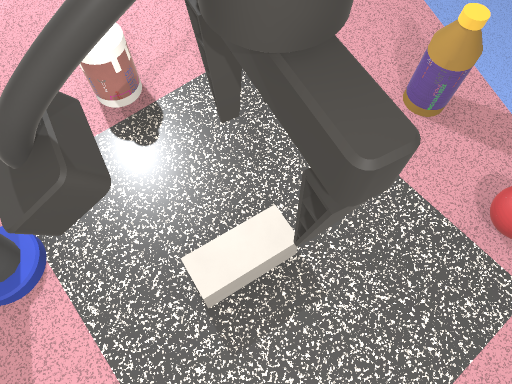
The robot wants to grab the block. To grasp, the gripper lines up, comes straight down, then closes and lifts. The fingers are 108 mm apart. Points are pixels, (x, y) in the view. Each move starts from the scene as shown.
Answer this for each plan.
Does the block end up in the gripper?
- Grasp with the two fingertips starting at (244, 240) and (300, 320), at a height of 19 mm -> No.
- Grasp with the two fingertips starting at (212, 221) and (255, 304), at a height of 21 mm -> Yes.
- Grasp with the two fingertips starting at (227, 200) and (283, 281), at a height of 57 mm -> No.
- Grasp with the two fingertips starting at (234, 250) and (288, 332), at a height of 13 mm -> No.
